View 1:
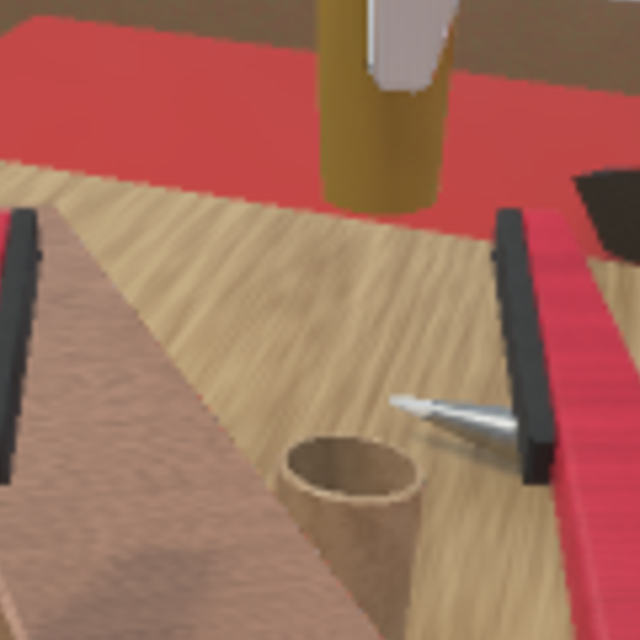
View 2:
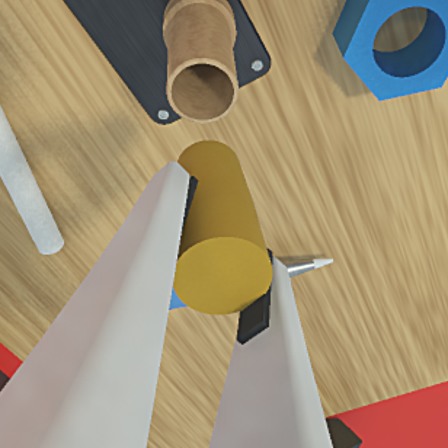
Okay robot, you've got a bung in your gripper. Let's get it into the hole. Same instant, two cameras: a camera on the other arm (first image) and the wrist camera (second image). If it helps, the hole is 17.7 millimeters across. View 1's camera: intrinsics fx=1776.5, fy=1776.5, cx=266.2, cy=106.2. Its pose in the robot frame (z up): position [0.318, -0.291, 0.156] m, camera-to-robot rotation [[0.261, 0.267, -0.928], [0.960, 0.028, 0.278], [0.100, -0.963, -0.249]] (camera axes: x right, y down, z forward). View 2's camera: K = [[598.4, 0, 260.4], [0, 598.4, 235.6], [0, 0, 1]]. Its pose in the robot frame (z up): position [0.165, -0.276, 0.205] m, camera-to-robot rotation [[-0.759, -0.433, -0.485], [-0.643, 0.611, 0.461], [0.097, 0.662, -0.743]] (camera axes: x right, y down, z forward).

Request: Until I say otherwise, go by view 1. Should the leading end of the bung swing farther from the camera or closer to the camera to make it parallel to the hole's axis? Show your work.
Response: If it were straight, the bung would be seen about 73° from end-on
It's seen about 70° from end-on
Its rear end leans 73 - 70 = 3° closer to the camera, so its leading end points farther from the camera
Final answer: closer
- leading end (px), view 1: [379, 194]
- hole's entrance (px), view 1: [351, 465]
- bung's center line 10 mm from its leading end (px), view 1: [382, 120]
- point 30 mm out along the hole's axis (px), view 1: [377, 254]
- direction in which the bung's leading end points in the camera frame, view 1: [-0.01, 0.95, 0.30]
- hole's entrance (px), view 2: [202, 92]
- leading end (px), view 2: [208, 168]
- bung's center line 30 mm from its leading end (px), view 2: [218, 245]
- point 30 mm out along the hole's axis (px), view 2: [205, 152]
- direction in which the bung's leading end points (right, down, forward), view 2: [-0.14, -0.58, 0.80]
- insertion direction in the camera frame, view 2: [-0.10, -0.66, 0.74]
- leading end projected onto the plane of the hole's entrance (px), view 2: [203, 90]
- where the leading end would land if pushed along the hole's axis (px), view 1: [346, 466]
